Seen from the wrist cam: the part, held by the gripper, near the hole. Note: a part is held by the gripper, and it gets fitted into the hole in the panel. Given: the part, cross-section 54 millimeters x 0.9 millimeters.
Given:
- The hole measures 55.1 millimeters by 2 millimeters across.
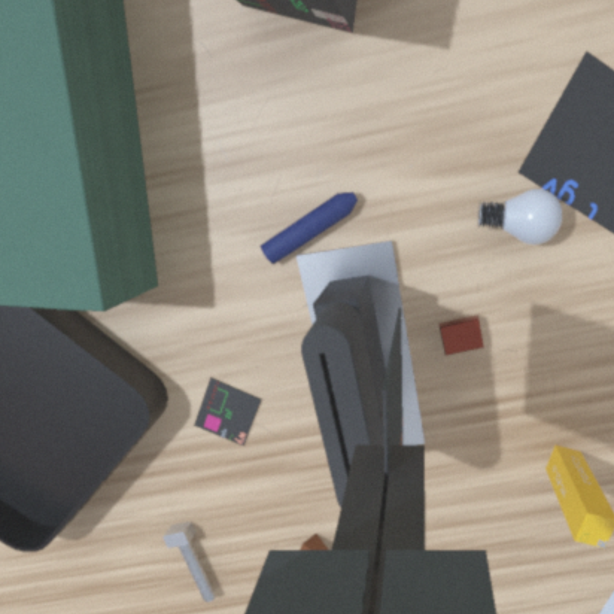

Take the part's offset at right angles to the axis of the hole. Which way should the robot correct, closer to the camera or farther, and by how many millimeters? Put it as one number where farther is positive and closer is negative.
+22.1 mm
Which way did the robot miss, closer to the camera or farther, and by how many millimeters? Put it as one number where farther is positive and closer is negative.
-22.1 mm
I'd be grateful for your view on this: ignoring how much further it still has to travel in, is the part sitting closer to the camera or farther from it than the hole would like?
closer
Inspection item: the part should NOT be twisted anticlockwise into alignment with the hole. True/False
False
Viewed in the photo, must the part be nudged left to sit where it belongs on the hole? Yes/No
Yes
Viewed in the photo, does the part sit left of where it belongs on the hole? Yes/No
No
